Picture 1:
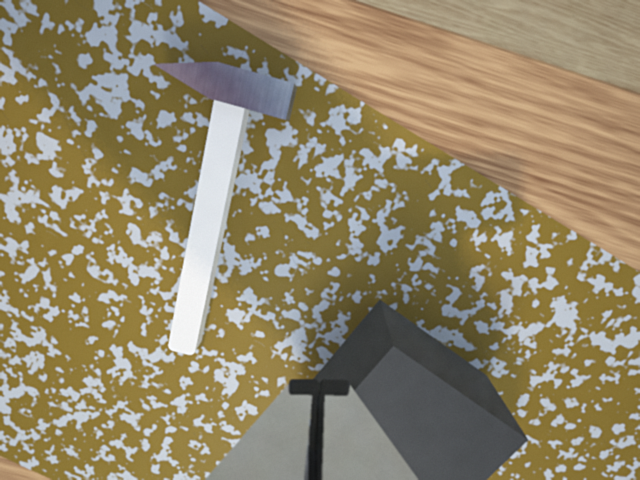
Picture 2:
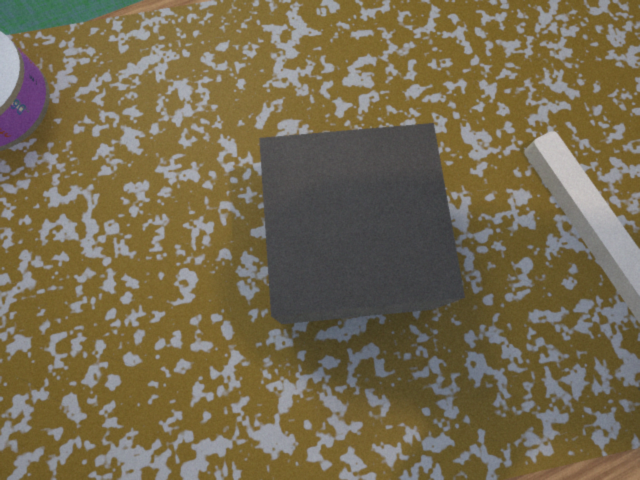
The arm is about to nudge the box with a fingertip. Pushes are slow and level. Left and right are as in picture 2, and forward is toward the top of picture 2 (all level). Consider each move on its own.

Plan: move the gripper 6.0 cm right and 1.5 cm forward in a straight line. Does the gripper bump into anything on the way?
No

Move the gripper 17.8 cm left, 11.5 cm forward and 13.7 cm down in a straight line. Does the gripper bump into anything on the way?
Yes.

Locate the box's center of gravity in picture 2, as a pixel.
[352, 230]

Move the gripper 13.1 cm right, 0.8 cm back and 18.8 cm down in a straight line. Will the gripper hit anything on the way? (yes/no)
yes

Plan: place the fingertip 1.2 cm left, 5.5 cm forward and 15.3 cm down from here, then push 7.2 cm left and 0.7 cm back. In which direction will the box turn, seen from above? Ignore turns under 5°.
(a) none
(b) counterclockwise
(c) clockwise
a

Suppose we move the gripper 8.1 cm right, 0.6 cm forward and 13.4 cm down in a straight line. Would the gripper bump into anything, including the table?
No.

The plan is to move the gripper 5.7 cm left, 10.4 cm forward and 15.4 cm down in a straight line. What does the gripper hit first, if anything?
The box

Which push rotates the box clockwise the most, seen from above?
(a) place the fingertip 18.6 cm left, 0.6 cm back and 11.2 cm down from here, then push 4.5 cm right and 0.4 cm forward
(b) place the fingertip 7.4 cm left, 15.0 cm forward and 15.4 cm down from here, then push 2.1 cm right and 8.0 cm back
(b)
